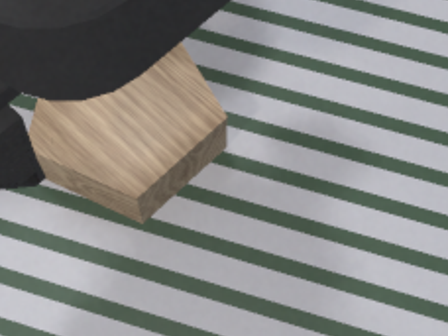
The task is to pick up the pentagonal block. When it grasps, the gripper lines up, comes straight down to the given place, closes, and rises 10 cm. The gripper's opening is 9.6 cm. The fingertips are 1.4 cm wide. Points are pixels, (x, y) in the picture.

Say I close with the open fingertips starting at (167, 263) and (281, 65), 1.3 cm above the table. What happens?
It slips out as the fingers close.
